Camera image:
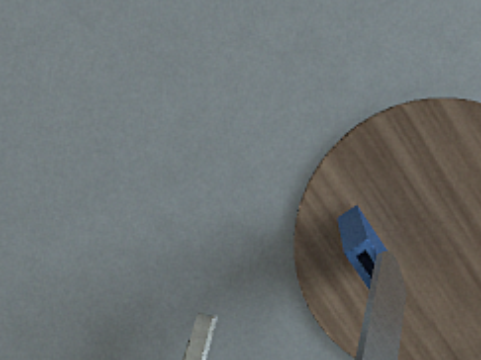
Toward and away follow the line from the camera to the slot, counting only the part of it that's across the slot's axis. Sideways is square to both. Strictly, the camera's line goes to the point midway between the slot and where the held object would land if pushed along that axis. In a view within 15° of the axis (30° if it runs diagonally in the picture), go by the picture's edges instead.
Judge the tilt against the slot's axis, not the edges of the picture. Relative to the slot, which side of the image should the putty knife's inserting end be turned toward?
Left
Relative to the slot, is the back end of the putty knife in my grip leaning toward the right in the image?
No
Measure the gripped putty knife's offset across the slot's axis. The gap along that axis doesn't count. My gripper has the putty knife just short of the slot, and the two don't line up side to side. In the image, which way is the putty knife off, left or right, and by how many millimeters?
Right, 6 mm
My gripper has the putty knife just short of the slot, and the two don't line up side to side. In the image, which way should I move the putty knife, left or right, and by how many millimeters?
Left, 6 mm
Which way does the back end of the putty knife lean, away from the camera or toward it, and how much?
Away from the camera, 9 degrees.
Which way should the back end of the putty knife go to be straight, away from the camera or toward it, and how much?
Toward the camera, 9 degrees.
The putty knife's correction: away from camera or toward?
Away from the camera.
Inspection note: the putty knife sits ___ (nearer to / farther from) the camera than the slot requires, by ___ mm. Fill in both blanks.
Nearer to, 3 mm
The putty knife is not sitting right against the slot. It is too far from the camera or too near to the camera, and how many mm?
Too near to the camera, by 3 mm.
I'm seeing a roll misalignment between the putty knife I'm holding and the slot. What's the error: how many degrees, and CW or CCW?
6° CW
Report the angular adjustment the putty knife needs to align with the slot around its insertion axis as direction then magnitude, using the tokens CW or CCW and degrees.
CCW 6
